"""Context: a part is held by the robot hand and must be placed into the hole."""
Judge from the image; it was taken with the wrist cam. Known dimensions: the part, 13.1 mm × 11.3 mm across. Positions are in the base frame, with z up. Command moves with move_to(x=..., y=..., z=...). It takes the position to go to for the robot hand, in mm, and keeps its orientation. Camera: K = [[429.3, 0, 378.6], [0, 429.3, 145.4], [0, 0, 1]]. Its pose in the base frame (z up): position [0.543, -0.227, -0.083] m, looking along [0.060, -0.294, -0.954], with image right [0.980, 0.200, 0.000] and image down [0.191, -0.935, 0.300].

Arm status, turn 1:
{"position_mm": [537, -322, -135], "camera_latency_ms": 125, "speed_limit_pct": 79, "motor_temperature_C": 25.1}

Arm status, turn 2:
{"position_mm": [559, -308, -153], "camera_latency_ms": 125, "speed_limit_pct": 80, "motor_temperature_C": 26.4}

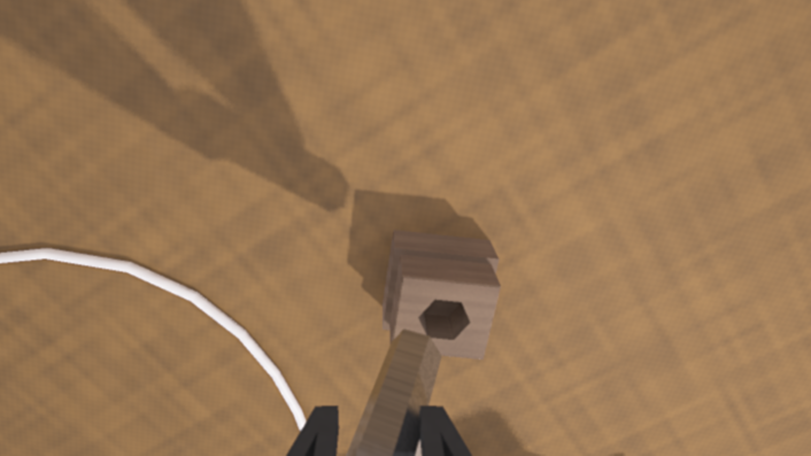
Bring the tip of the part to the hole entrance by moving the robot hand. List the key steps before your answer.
Now at [559, -308, -153]
Move by [10, -1, -14]
x: 559 + 10 = 569
y: -308 - 1 = -309
z: -153 - 14 = -167
=> move_to(x=569, y=-309, z=-167)
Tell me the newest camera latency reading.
125 ms
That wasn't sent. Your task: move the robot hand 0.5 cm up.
move_to(x=559, y=-308, z=-148)
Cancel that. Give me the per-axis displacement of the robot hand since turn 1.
[22, 14, -18]
